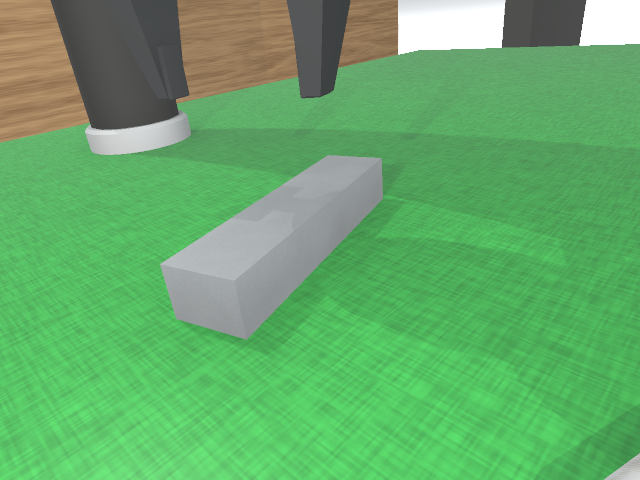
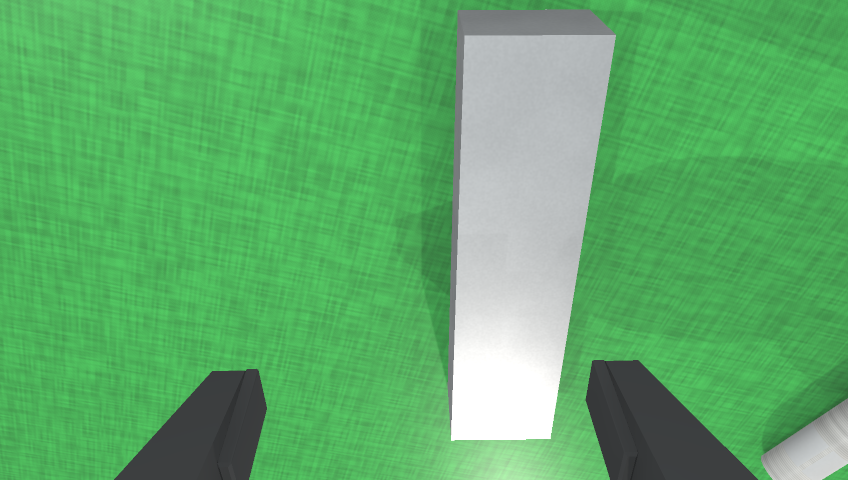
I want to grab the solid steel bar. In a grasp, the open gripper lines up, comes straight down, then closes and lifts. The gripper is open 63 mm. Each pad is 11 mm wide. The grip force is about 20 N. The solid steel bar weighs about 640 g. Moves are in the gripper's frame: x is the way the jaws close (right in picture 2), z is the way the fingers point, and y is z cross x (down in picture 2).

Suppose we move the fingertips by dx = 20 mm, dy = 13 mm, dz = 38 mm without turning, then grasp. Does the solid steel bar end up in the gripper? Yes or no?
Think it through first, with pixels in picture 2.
Open fingertips: (380, 313) and (626, 307)
Their height above the table: 25 mm
Way in: clear.
Between the pads: nothing. They close 3 mm short of it.
Answer: No
